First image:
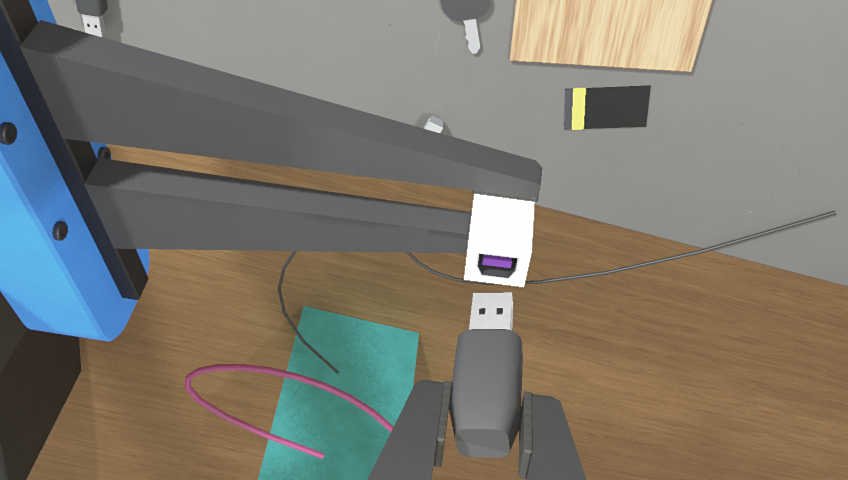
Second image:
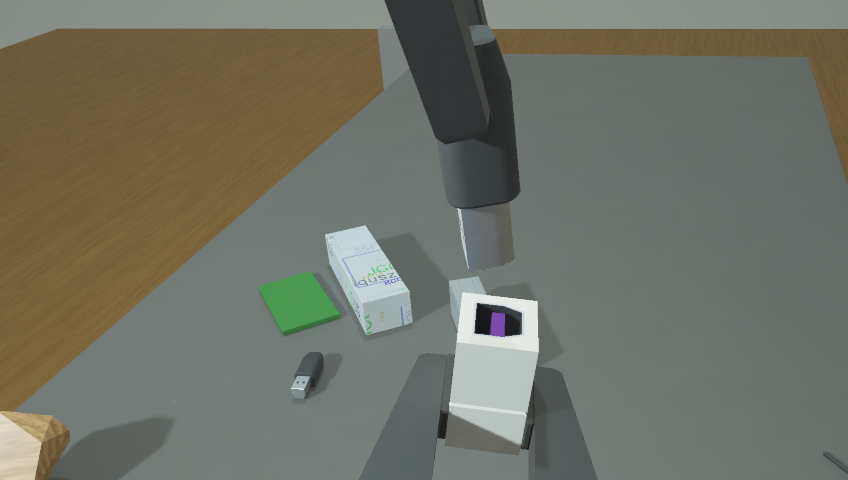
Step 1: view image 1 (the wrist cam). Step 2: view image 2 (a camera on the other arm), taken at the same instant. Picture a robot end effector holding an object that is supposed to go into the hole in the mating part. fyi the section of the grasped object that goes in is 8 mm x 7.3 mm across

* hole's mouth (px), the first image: (496, 266)
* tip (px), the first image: (494, 304)
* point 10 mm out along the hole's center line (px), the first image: (493, 303)
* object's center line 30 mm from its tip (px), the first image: (484, 420)
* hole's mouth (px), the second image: (498, 320)
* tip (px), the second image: (488, 255)
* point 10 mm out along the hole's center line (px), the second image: (506, 270)
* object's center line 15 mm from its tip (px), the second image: (478, 170)
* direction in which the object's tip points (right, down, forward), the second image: [0.14, 0.85, 0.51]
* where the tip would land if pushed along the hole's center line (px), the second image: (480, 318)
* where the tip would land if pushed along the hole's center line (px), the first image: (498, 258)
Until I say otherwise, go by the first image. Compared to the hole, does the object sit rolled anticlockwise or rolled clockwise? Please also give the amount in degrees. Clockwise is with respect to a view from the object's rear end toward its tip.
anticlockwise, 10.9°
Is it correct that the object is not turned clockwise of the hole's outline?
Yes
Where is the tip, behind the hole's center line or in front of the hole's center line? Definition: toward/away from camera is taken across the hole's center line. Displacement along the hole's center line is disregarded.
in front
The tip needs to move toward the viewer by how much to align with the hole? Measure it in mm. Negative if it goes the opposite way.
-3.0
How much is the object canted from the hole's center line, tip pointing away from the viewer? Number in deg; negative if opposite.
12.0
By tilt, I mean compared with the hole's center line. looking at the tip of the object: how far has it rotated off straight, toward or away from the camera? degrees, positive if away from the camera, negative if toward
+12.0°
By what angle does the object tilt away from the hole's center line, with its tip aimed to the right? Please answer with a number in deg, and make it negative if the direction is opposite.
-0.3
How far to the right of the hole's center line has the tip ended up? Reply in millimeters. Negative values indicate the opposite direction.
0.2
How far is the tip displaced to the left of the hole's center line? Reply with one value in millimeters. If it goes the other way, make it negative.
-0.2
